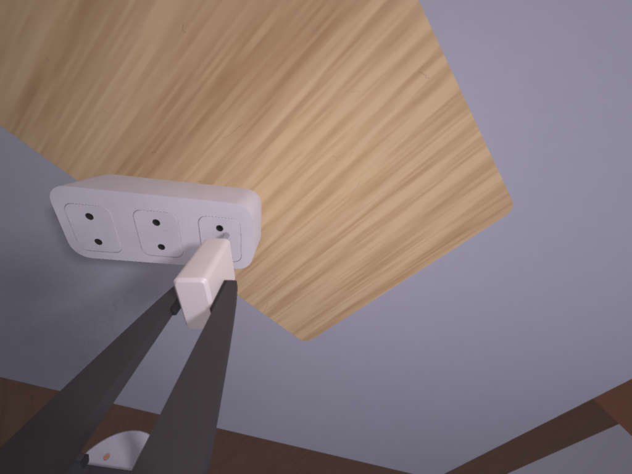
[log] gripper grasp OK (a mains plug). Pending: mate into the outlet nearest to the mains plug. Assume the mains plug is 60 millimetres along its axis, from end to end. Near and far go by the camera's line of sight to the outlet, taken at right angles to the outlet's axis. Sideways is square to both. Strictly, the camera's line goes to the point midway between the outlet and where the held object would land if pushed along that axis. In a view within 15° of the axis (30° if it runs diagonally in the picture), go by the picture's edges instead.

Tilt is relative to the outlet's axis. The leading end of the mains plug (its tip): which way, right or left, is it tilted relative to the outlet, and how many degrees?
Left, 2°
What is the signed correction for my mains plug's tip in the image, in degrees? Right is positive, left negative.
2°
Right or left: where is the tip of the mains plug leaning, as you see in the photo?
left
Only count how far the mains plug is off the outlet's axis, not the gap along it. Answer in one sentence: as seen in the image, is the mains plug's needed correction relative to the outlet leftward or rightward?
Its needed correction is leftward.
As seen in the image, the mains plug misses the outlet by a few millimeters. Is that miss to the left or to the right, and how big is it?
To the right, 6.6 mm
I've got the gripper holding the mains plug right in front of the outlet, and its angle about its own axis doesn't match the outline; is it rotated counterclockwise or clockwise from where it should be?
It's rotated 5° counterclockwise from where it should be.
